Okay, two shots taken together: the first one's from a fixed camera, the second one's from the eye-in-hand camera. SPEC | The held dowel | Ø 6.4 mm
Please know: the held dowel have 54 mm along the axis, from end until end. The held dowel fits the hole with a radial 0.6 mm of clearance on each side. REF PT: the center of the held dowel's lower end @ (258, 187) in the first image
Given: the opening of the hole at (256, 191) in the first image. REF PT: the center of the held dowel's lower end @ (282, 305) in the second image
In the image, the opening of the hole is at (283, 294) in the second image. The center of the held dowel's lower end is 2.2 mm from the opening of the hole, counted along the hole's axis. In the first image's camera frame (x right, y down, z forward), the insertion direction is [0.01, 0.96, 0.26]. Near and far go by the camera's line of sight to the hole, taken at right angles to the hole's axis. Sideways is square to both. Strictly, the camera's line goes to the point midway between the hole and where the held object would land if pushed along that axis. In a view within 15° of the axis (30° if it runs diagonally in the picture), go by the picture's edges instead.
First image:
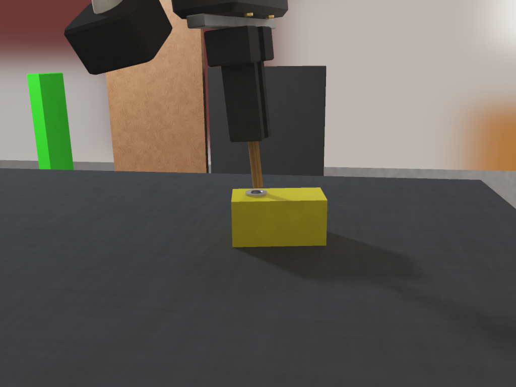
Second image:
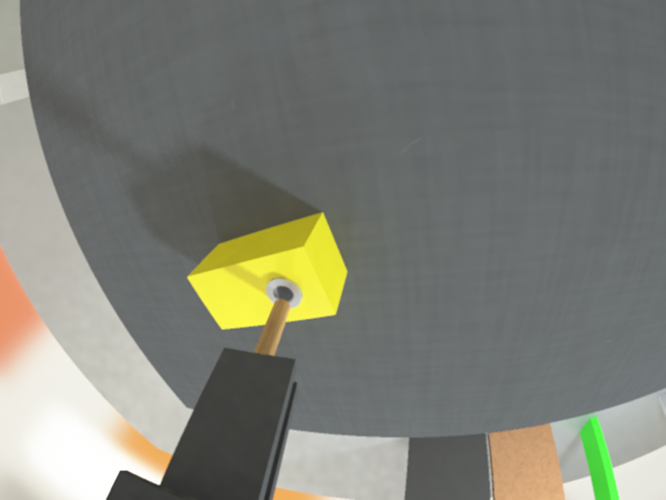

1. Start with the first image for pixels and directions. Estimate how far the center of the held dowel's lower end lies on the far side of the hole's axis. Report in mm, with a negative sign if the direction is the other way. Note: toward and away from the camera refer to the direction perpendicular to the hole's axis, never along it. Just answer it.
3.2

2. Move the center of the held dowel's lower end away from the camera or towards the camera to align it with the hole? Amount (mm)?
towards, 3.2 mm

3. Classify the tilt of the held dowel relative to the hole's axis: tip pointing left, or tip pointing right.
right
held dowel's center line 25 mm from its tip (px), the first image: (253, 148)
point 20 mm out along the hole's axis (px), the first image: (255, 160)
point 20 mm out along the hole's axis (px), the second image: (264, 331)
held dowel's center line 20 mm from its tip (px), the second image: (268, 342)
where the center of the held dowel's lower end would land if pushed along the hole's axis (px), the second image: (284, 301)
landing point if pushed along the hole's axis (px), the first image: (258, 190)

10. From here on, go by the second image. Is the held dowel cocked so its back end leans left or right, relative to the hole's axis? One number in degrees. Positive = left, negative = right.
-3

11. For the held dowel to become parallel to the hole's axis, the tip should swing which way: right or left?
right

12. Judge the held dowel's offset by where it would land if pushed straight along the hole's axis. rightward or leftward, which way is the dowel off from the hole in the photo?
rightward
